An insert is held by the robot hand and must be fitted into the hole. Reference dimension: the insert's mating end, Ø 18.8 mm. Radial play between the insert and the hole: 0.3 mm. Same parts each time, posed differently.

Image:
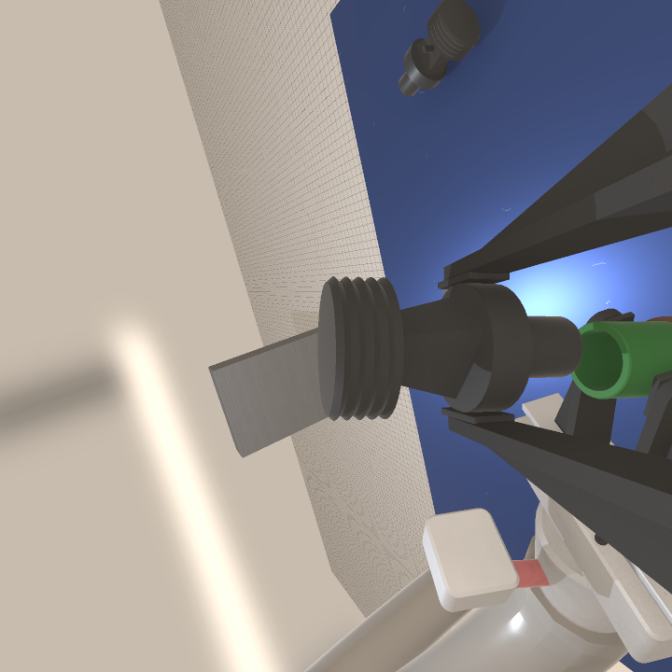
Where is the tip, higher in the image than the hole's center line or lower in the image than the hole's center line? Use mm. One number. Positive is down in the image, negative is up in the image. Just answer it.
-4.4
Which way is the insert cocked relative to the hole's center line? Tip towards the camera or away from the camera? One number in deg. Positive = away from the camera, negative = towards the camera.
0
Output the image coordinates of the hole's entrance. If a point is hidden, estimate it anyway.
(595, 360)
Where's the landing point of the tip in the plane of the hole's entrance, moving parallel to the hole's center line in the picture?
(594, 346)

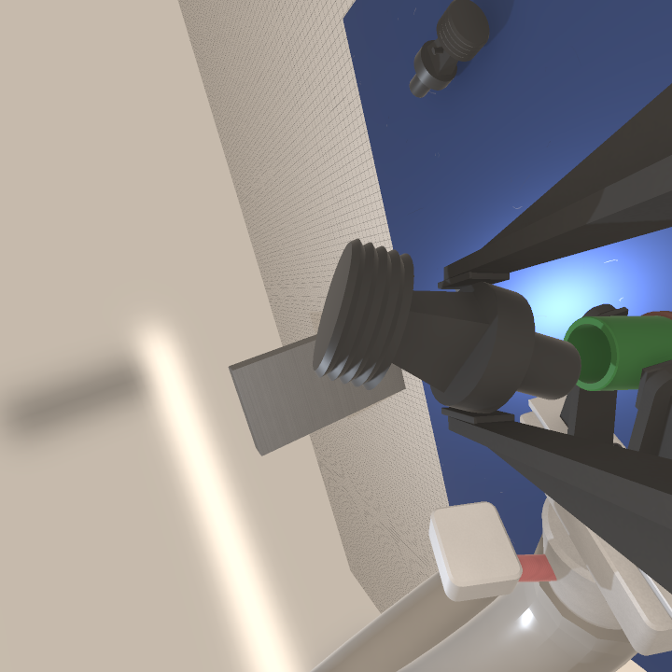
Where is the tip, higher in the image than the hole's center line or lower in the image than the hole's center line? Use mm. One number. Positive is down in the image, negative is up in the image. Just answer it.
5.1
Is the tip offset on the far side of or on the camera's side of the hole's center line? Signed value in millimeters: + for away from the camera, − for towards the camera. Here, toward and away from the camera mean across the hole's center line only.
-4.1
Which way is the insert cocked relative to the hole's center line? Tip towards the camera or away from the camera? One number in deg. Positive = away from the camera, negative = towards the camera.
4
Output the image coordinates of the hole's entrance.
(586, 353)
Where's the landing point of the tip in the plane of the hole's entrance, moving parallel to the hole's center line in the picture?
(597, 369)

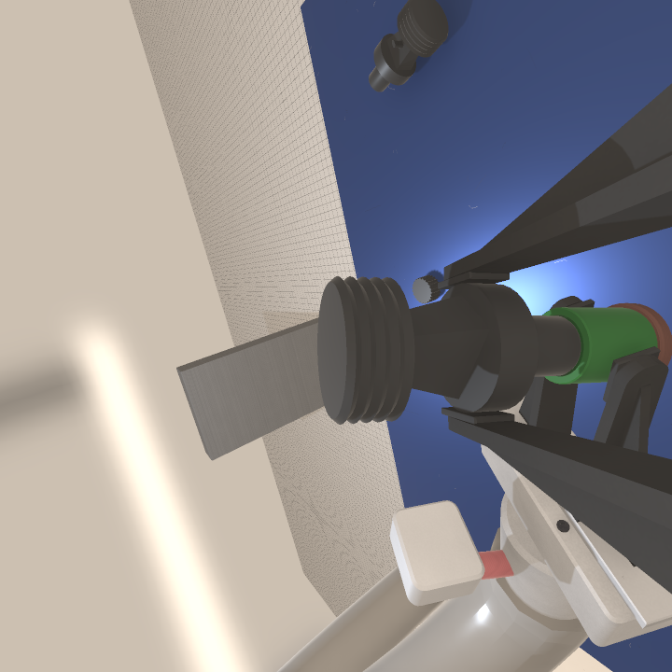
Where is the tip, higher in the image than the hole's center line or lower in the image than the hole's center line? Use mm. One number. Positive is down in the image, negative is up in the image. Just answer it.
0.0
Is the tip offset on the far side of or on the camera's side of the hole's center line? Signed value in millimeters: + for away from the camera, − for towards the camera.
0.0
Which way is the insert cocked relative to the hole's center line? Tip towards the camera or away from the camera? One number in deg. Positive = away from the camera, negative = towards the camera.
0
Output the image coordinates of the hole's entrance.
(557, 345)
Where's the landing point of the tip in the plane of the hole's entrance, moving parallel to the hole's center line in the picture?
(557, 345)

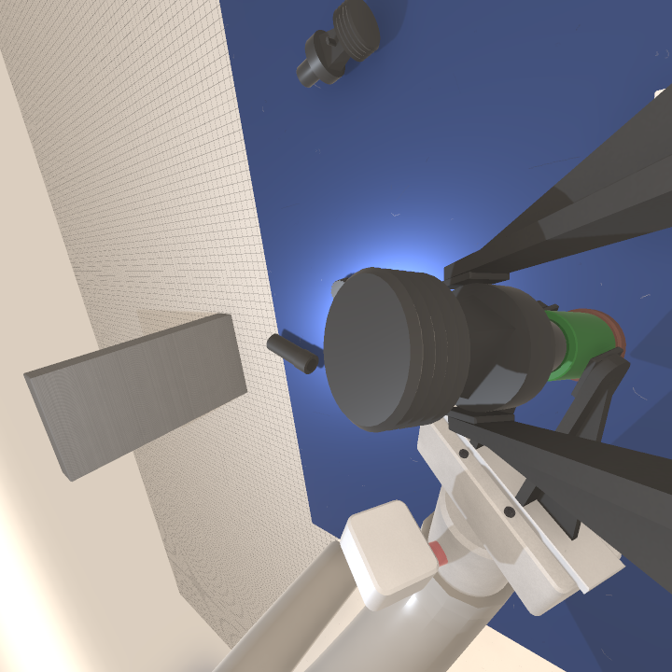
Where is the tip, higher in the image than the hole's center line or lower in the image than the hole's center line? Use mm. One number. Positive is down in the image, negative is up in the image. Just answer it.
0.1
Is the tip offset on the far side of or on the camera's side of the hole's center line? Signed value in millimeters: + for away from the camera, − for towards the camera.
0.0
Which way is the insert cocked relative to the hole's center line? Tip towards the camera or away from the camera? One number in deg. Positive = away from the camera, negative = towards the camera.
0
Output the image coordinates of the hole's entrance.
(539, 345)
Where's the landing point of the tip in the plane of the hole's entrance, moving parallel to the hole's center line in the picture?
(539, 346)

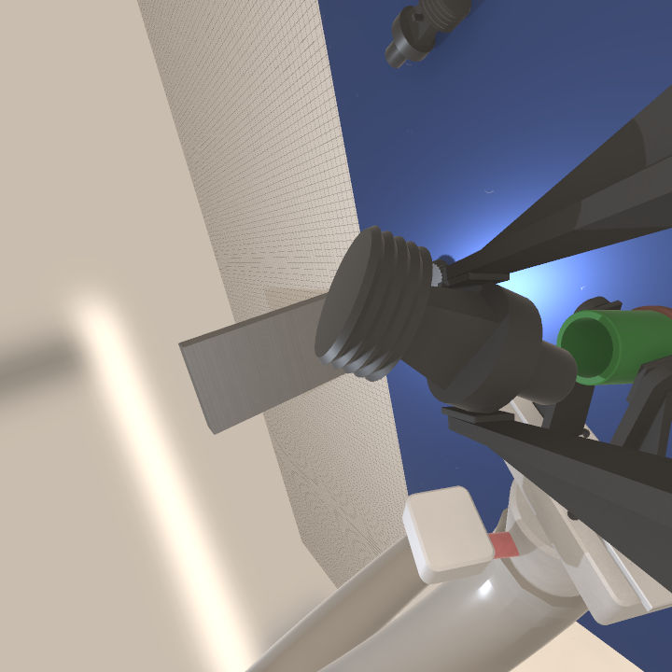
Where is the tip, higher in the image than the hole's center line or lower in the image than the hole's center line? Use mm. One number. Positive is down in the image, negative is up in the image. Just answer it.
8.9
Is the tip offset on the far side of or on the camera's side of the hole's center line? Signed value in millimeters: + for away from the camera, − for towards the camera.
1.6
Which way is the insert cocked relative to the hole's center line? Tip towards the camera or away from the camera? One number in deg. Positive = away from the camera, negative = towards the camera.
3
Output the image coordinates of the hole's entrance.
(585, 347)
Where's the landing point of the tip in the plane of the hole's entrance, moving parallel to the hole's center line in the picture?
(583, 375)

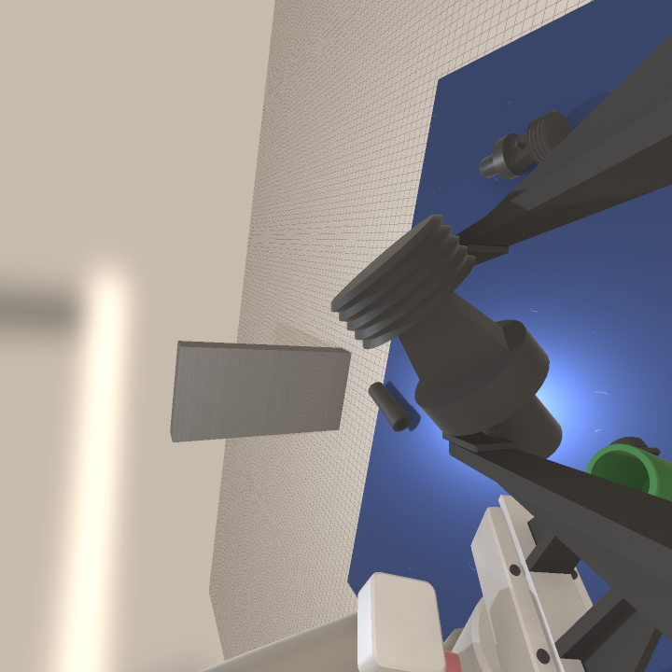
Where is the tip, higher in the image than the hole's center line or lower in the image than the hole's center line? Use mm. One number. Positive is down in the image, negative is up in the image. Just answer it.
-1.2
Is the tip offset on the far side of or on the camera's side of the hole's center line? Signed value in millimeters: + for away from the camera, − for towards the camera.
1.5
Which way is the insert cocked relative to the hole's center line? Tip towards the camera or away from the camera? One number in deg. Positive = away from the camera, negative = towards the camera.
-1
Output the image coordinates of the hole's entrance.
(617, 480)
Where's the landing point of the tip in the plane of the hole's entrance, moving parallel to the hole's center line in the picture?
(614, 474)

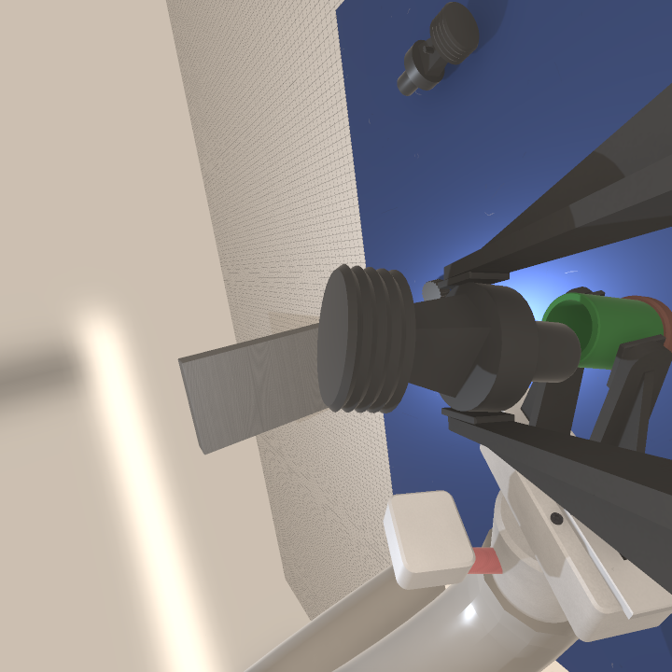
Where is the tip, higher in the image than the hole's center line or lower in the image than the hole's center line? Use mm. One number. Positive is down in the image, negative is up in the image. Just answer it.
7.7
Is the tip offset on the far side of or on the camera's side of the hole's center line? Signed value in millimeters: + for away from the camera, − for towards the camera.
-3.3
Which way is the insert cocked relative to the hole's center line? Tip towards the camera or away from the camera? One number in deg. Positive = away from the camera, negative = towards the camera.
1
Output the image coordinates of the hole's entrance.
(566, 329)
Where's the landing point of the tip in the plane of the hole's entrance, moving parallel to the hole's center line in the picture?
(571, 353)

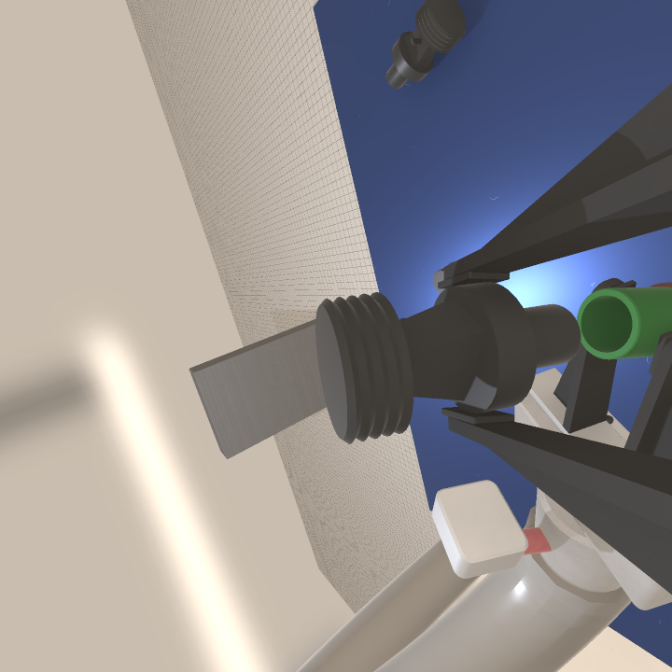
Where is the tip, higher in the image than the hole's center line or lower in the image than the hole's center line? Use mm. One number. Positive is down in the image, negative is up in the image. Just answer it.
2.4
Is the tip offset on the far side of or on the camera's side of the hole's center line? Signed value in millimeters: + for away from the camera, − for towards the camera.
-5.1
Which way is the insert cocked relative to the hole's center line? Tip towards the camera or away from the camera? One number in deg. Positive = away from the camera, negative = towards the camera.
-1
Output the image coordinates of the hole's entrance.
(604, 324)
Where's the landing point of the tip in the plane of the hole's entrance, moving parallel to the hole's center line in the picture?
(619, 330)
